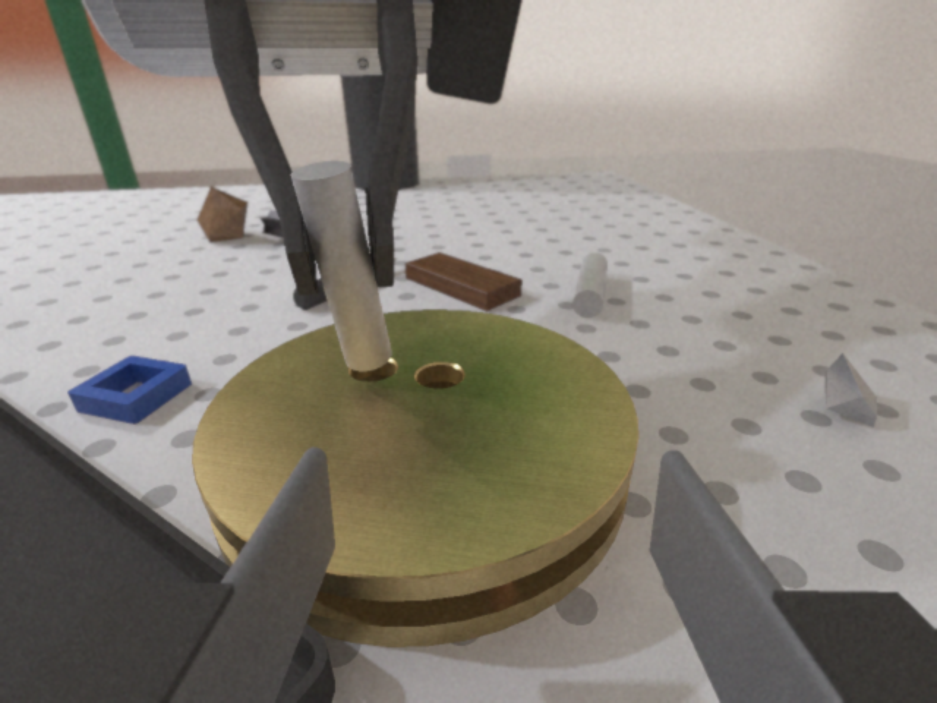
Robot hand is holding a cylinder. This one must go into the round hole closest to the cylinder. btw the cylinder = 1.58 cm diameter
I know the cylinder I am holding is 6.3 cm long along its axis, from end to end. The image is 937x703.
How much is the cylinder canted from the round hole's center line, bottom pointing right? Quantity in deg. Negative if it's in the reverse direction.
+6

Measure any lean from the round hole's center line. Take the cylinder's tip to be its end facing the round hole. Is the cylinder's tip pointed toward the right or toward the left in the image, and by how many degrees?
Toward the right, 6°

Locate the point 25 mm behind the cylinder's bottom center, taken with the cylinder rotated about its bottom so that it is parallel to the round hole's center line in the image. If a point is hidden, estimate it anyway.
(360, 287)

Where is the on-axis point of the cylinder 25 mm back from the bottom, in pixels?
(352, 292)

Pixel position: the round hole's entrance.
(373, 368)

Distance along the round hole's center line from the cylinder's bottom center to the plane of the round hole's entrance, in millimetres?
7.6 mm

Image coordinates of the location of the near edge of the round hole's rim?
(374, 380)

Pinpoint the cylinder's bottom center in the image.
(368, 356)

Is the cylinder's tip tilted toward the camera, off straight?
No.

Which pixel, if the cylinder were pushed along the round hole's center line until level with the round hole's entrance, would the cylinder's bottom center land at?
(370, 375)

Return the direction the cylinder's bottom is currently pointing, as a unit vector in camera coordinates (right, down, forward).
[0.09, 0.80, 0.59]

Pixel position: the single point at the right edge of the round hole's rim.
(395, 365)

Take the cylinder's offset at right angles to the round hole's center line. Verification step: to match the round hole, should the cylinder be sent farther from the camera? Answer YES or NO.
YES

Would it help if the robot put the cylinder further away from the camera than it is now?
Yes

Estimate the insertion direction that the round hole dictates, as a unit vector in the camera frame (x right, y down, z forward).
[0.01, 0.87, 0.49]
